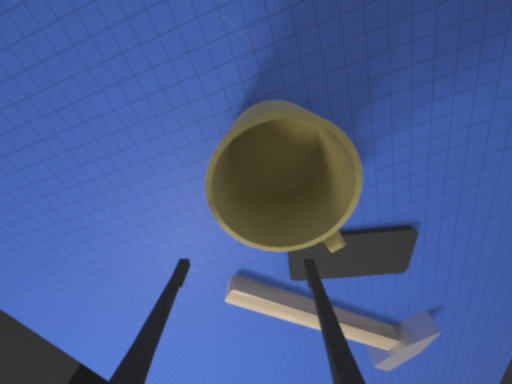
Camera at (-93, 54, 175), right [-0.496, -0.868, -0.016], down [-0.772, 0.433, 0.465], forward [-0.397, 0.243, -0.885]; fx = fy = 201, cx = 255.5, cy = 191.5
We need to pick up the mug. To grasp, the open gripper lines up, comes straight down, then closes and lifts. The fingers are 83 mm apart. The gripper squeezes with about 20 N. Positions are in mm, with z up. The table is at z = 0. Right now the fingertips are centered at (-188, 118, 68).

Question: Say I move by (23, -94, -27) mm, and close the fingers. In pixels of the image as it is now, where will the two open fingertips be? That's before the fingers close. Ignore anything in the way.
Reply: (288, 163) and (409, 162)

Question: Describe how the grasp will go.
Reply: It's held firmly, and lifts cleanly.

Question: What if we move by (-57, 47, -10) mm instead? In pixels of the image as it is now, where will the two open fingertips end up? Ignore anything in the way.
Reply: (191, 309) and (279, 309)

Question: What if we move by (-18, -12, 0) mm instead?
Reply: (217, 271) and (327, 271)
